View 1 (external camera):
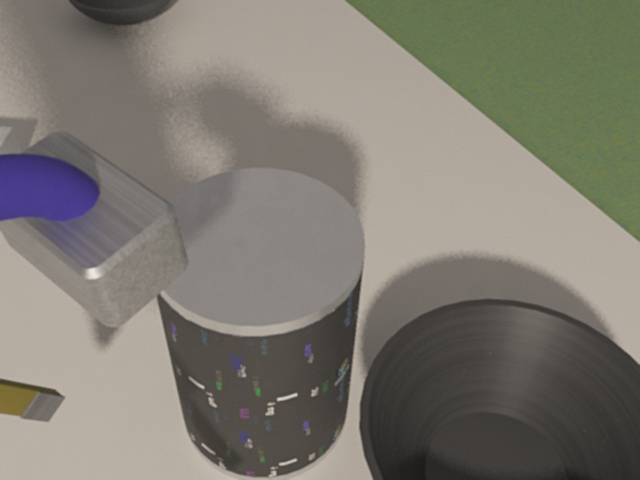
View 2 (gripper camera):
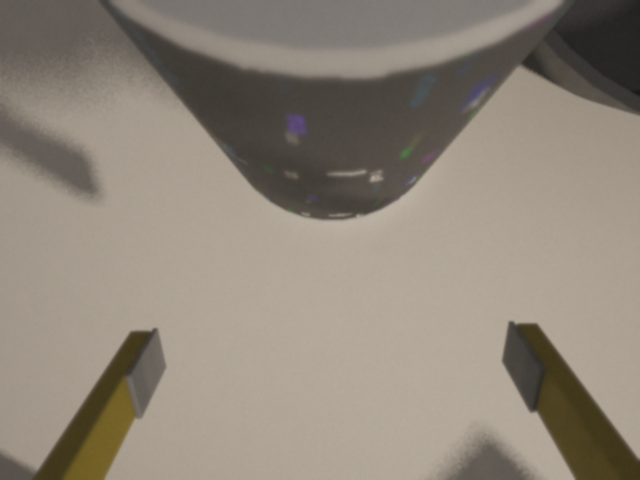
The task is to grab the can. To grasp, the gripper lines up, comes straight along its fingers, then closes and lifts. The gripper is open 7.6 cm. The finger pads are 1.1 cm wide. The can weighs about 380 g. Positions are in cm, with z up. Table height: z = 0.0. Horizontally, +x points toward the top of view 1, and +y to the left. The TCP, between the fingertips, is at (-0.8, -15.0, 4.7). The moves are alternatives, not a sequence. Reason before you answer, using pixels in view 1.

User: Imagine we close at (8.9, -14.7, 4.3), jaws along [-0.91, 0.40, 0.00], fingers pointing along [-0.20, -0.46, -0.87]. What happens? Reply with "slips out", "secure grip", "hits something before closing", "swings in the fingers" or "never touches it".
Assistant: Open fingertips: (110, 332) and (203, 216)
Their height above the table: 4.3 cm
Way in: clear.
Between the pads: nothing. They close 2.4 cm to the side of it.
Answer: never touches it

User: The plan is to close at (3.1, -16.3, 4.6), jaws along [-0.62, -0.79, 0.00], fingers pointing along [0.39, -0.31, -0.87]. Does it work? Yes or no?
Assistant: Open fingertips: (112, 327) and (249, 433)
Their height above the table: 4.6 cm
Way in: a finger hits the can at (254, 420).
Answer: No
